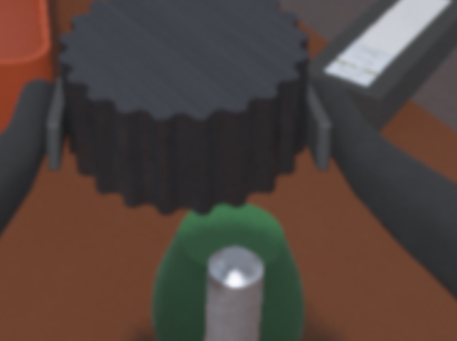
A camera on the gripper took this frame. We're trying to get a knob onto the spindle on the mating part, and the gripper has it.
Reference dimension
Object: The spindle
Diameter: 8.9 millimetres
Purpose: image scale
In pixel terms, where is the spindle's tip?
(236, 257)
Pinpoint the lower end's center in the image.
(186, 132)
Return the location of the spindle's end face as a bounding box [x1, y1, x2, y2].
[221, 246, 251, 267]
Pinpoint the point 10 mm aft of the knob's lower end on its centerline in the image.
(184, 77)
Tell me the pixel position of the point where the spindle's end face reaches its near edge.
(236, 267)
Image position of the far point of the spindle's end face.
(236, 246)
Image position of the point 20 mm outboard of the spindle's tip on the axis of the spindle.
(241, 155)
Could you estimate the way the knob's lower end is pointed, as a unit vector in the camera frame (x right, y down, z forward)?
[0.05, 0.86, 0.51]
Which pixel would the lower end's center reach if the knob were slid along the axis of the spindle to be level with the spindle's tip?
(182, 273)
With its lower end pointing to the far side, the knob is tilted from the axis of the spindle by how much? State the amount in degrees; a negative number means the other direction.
4.1
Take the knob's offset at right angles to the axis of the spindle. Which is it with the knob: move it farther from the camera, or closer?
Move it farther from the camera, 4.4 mm.
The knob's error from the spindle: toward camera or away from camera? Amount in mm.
Toward camera, 4.4 mm.
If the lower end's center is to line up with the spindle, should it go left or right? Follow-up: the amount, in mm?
8.4 mm right
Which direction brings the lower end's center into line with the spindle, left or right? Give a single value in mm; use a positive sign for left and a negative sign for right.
-8.4
